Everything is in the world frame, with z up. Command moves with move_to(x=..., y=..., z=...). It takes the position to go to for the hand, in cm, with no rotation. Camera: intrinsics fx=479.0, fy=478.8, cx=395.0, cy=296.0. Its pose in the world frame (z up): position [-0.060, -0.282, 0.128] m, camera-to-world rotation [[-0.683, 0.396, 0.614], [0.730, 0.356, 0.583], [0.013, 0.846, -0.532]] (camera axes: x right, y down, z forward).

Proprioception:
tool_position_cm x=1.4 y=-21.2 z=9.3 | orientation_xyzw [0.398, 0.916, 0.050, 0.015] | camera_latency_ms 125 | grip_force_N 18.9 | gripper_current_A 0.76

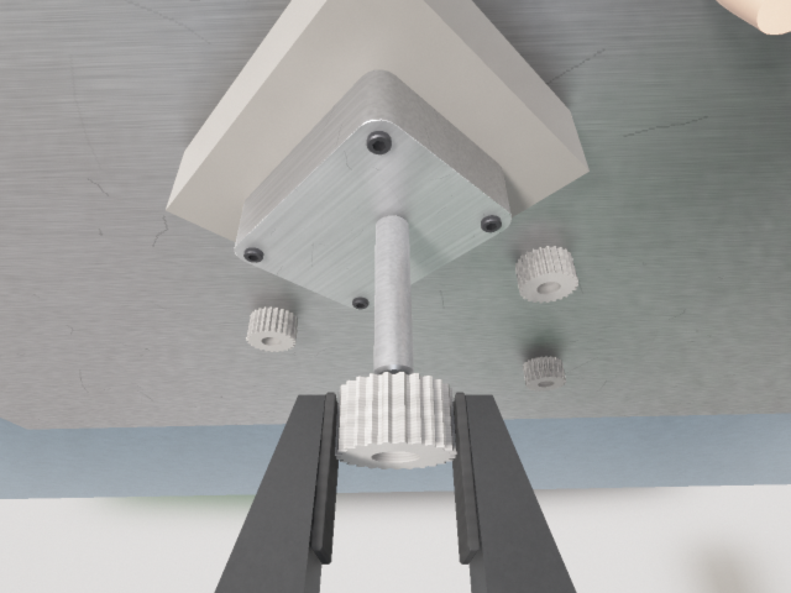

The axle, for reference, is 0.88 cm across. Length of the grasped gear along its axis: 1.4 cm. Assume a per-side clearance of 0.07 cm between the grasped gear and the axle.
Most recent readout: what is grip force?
18.9 N
